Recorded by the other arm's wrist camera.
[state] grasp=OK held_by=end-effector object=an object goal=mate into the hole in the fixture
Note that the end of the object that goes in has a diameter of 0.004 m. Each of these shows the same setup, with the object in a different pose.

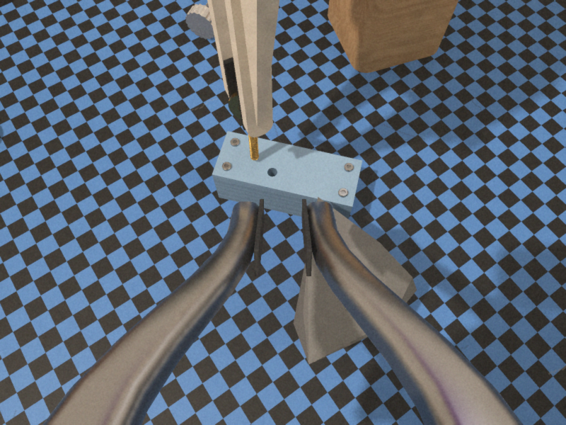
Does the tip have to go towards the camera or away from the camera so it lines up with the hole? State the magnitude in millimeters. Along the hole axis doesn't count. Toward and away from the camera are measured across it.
7 mm towards

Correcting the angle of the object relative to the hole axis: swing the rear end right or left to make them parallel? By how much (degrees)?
1° left
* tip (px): (254, 157)

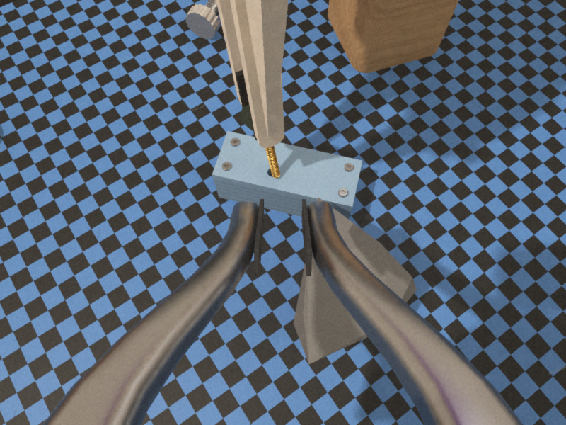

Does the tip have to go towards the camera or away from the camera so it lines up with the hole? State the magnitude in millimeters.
2 mm away

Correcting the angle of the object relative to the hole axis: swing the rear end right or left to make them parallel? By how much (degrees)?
7° right
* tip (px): (276, 174)

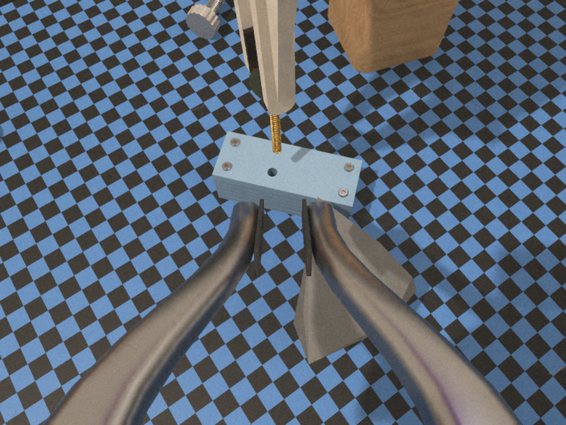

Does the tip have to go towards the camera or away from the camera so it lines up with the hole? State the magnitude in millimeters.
1 mm towards

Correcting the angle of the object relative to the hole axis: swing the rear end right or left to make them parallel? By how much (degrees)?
1° right
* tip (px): (277, 150)

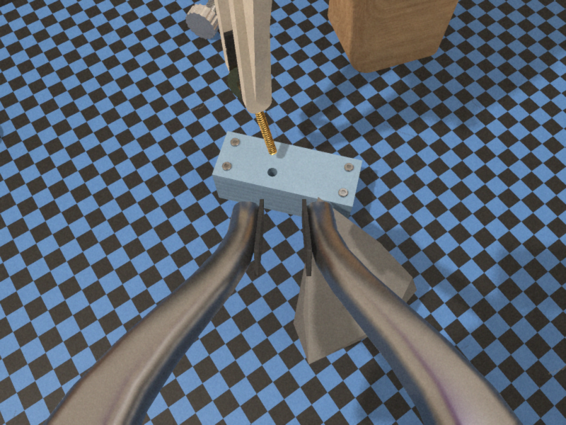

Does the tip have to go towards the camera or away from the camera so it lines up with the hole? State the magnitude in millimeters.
6 mm towards

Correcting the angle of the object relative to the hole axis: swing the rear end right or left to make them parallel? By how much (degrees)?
13° right
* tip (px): (273, 152)

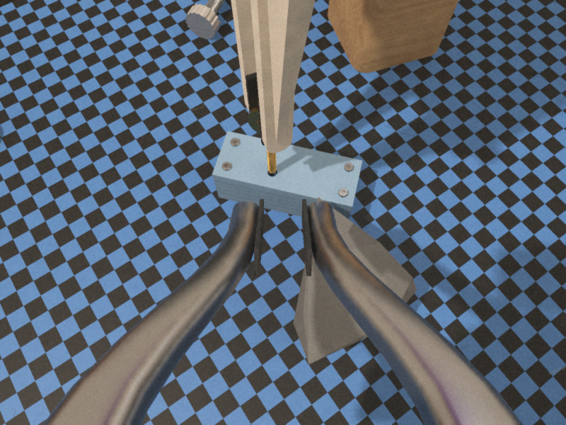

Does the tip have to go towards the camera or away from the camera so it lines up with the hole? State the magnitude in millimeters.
0 mm

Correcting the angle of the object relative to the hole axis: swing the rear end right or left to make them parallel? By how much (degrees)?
0°
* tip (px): (272, 169)

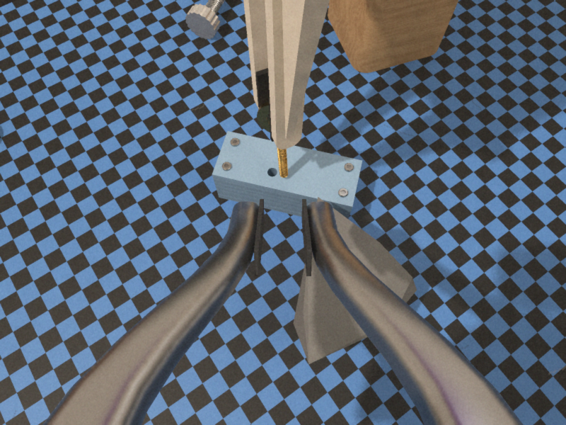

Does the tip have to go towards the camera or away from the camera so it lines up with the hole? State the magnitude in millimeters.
3 mm away

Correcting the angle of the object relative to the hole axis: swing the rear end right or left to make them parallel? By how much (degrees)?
3° right
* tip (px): (283, 174)

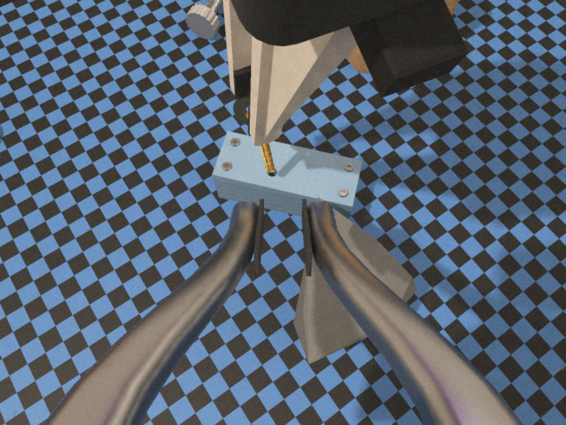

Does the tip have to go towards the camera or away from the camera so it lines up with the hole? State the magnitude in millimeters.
4 mm away

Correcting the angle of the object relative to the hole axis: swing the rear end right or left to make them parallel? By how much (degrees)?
6° right
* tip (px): (270, 169)

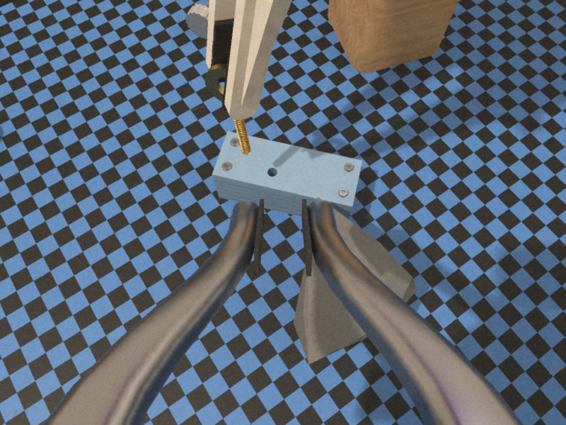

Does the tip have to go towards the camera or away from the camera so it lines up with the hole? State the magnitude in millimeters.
3 mm away

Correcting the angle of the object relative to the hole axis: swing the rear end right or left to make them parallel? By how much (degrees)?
4° right
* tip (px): (246, 151)
